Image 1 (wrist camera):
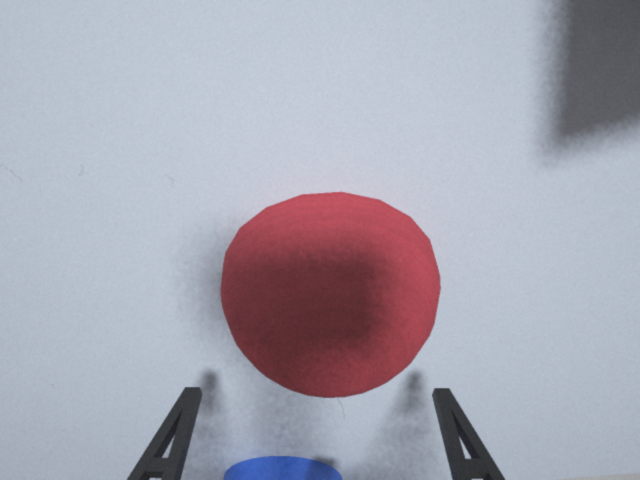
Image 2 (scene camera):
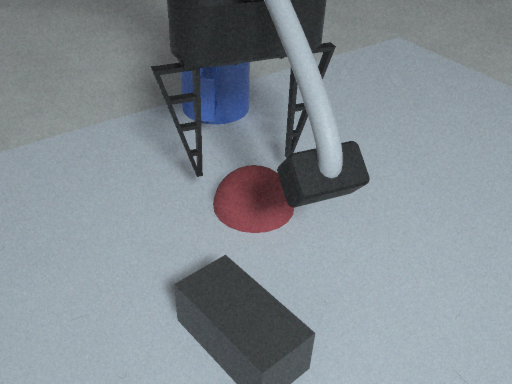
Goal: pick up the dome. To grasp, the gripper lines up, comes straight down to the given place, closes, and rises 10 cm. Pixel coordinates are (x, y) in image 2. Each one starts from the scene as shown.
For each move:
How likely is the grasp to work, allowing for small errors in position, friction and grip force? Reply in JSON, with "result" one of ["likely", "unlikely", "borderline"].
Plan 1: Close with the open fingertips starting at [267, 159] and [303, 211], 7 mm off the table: {"result": "unlikely"}
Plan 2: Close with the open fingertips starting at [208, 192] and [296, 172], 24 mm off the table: {"result": "unlikely"}
